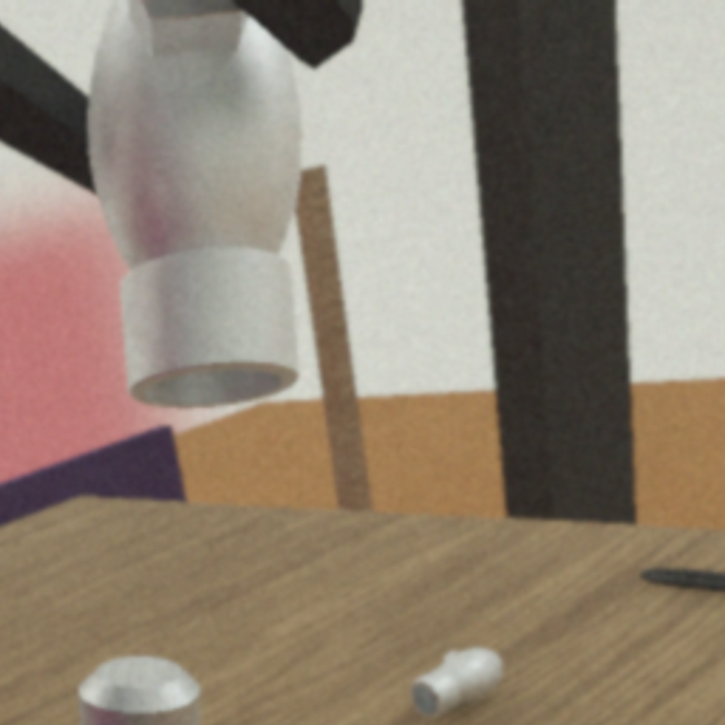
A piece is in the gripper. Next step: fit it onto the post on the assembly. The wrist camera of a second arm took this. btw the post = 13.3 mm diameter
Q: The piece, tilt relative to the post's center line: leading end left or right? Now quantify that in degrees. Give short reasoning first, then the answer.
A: Leading end at (213, 388)
30 mm back along its center line: (191, 95)
If it were straight, that would be at (220, 55)
The difference has a component of 26.0 px left
At about 10.21 px/mm, that's 26.0 / 10.21 = 2.5 mm
Its back end leans asin(2.5 / 30) = 5° that way, so its leading end points right
Final answer: right, 5°

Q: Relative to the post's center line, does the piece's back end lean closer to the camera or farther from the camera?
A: farther

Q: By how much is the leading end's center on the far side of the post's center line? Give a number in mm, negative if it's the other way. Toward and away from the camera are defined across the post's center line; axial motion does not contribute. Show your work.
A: Leading end at (213, 388), post at (139, 671)
Gap along the axis ≈ 29.4 mm
Pushed straight on, it lands at (208, 653)
Its miss has a component of 18.4 px farther from the camera
Scale that way ≈ 3.18 px/mm
Offset = 18.4 / 3.18 = 5.8 mm
Final answer: 5.8

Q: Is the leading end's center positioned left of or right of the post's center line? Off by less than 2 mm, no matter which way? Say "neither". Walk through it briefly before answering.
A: Leading end at (213, 388), post at (139, 671)
Gap along the axis ≈ 29.4 mm
Pushed straight on, it lands at (208, 653)
Its miss has a component of 68.8 px right
Scale that way ≈ 8.93 px/mm
Offset = 68.8 / 8.93 = 7.7 mm
Final answer: right

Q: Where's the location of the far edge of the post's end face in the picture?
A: (140, 656)

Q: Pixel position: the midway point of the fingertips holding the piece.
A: (230, 119)

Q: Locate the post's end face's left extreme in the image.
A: (97, 671)

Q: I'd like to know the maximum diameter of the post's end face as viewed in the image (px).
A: 84 px

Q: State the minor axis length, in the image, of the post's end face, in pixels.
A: 31 px

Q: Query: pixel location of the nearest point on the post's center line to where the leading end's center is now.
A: (137, 395)
